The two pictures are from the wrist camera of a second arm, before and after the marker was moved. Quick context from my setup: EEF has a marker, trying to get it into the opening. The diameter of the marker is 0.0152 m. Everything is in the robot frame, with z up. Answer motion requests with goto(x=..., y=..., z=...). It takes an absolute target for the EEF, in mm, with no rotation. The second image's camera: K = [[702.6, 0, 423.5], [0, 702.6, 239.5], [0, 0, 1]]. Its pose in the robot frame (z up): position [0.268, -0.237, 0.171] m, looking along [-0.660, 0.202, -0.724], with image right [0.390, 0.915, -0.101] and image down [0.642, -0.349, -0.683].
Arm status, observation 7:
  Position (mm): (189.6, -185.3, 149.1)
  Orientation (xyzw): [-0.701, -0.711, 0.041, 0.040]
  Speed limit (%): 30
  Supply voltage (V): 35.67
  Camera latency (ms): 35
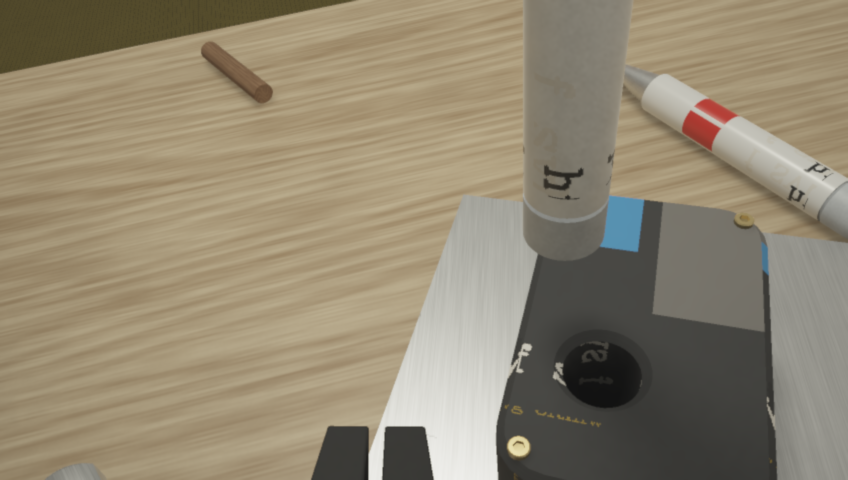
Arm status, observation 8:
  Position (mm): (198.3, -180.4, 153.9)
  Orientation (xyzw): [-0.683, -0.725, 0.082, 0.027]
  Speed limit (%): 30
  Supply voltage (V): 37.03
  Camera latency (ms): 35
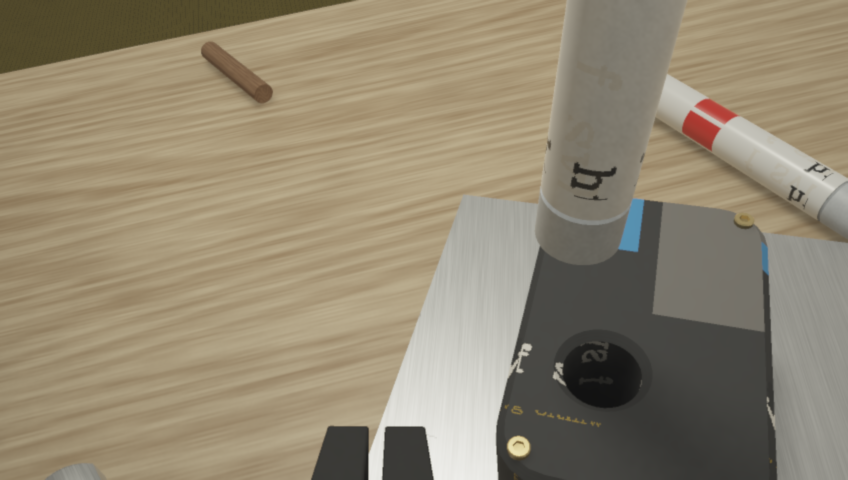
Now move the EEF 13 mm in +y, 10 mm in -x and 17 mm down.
goto(x=188.3, y=-167.4, z=136.9)
